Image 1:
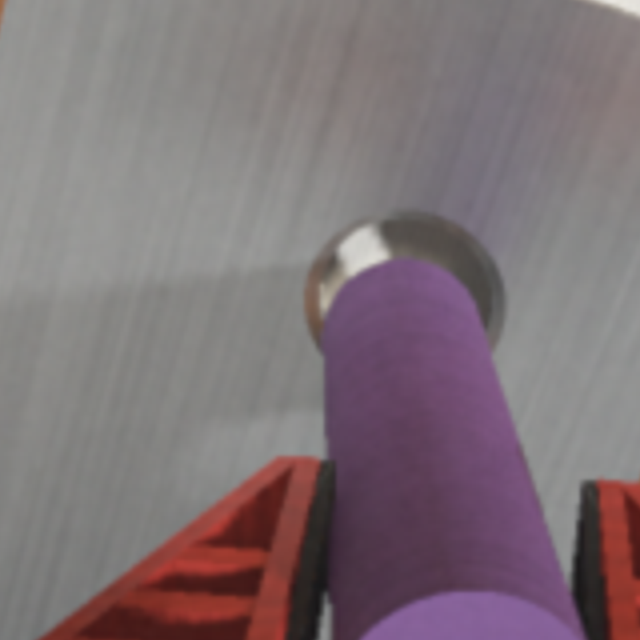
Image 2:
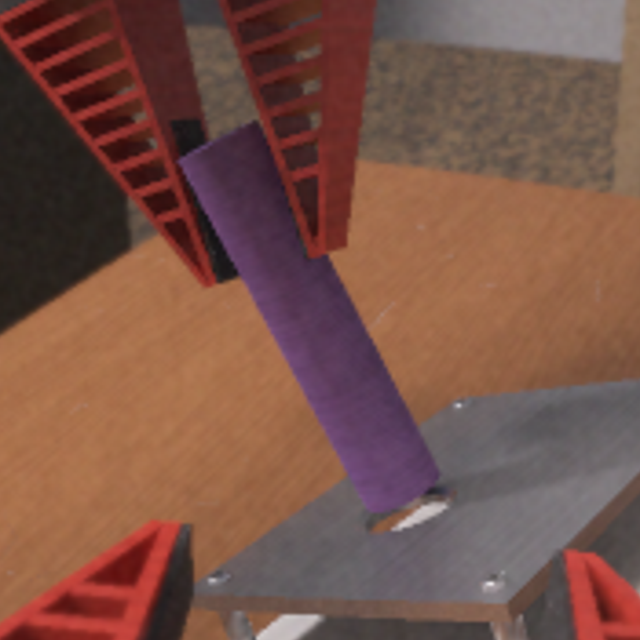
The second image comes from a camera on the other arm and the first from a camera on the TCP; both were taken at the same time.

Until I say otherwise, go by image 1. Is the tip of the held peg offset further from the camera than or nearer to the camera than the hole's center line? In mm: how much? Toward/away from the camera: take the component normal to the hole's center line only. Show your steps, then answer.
Image 1: leading end at [401, 334], hole at [404, 306]
Image 2: leading end at [403, 489], hole at [404, 508]
Let g be the gap along the axis, d the offset away from image 1's camera, and s the offset to the right in image 1
s ≈ 0.2 mm
In image 1 it looks 2.9 mm out along the axis: 0.38 g + 0.93 d = 2.9
In image 2 it looks 3.6 mm out along the axis: 0.95 g + 0.27 d + 0.18 s = 3.6
Solving: g = 3.2 mm, d = 1.8 mm
=> further, 1.8 mm
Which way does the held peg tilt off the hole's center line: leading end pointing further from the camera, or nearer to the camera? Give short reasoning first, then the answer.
Leading end at [401, 334]
50 mm back along its center line: [436, 538]
If it were straight, that would be at [357, 596]
The difference has a component of 66.9 px nearer to the camera
At about 11.75 px/mm, that's 66.9 / 11.75 = 5.7 mm
Its tail end leans asin(5.7 / 50) = 7° that way, so its leading end points further from the camera
=> further
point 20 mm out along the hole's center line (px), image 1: [391, 387]
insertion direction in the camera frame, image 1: [0.04, -0.40, 0.91]
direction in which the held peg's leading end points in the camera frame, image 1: [-0.07, -0.31, 0.95]
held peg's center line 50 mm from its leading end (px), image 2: [282, 261]
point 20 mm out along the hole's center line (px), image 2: [372, 413]
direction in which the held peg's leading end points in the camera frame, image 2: [0.45, 0.84, 0.31]
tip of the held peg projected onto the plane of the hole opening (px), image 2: [408, 504]
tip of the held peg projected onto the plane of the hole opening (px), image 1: [403, 322]
